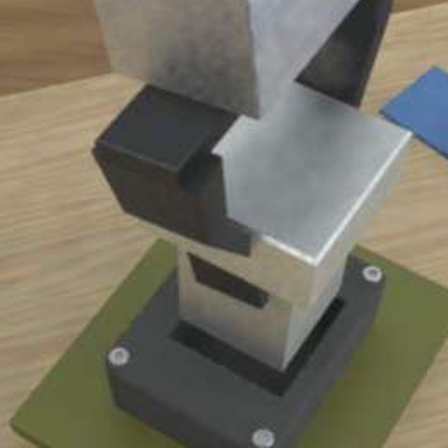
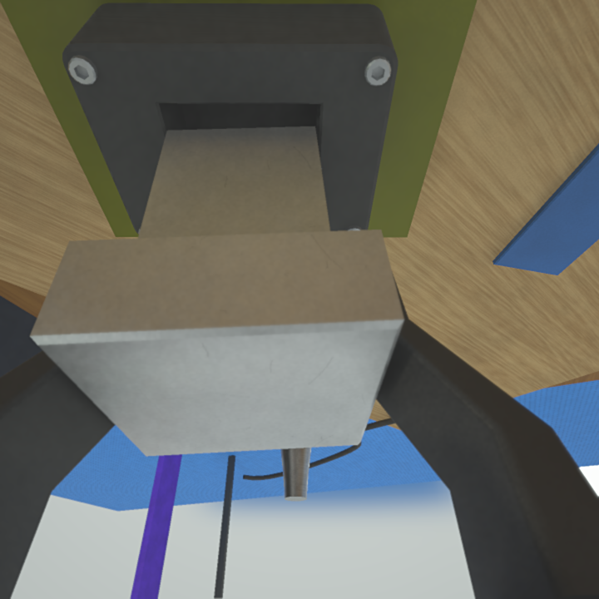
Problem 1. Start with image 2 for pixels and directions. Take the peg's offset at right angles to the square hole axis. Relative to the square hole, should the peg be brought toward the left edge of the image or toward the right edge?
It should be brought toward the left edge.
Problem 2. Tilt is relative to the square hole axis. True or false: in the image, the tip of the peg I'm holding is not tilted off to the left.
False
